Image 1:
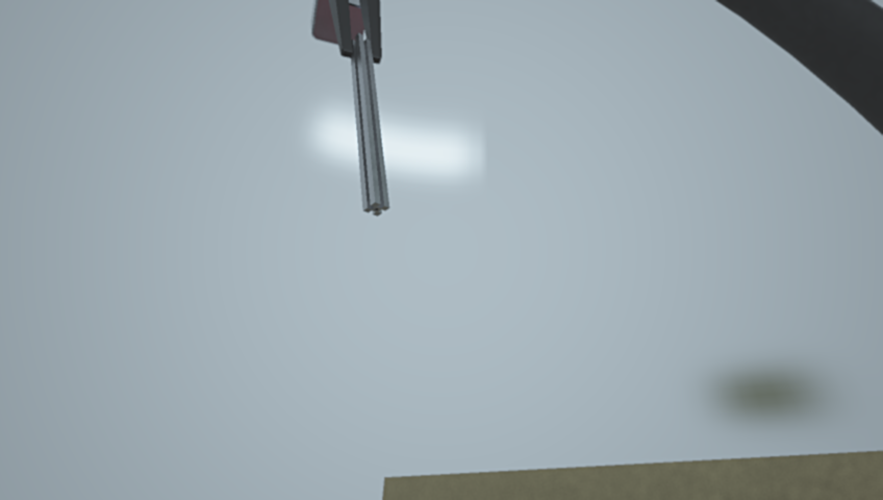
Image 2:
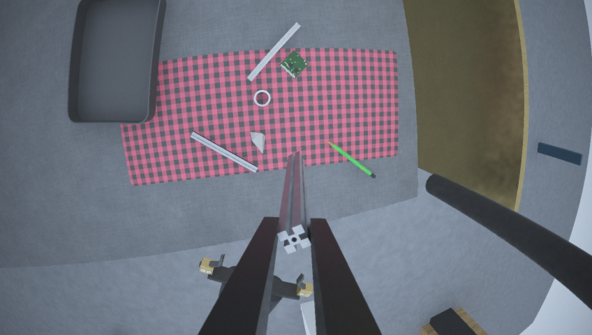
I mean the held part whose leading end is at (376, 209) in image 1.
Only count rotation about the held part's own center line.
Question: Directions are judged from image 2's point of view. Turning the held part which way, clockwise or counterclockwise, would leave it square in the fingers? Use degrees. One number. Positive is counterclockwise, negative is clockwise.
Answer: -26

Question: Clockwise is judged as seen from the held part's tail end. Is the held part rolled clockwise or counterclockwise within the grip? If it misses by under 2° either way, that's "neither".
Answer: counterclockwise
